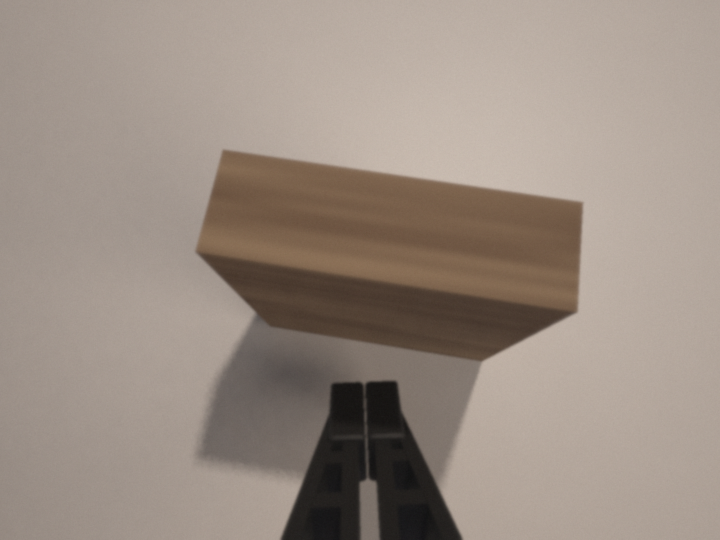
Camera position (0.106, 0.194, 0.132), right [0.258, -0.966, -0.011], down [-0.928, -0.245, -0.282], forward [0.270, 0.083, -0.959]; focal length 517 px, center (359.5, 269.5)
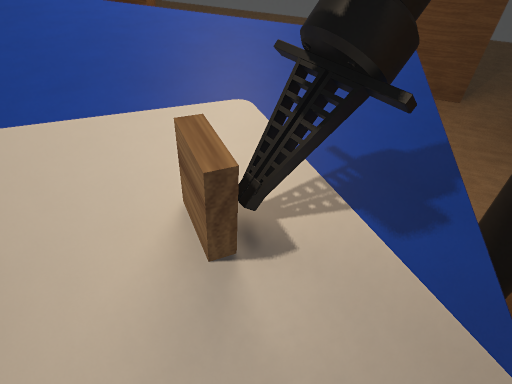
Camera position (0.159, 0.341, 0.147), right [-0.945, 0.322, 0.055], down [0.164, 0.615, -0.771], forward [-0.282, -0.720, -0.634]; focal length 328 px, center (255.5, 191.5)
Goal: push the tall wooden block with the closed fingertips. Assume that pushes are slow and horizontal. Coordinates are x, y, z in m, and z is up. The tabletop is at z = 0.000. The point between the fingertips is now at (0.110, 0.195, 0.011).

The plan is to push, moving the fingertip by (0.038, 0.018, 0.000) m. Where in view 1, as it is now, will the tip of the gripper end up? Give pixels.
(335, 231)

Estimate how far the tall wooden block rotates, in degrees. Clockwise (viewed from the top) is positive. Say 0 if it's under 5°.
29

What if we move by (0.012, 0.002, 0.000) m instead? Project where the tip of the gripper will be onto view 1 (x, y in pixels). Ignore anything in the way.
(371, 348)

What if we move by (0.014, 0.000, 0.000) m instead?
(379, 344)

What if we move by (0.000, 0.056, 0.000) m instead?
(135, 339)

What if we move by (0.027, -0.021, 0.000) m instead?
(478, 311)
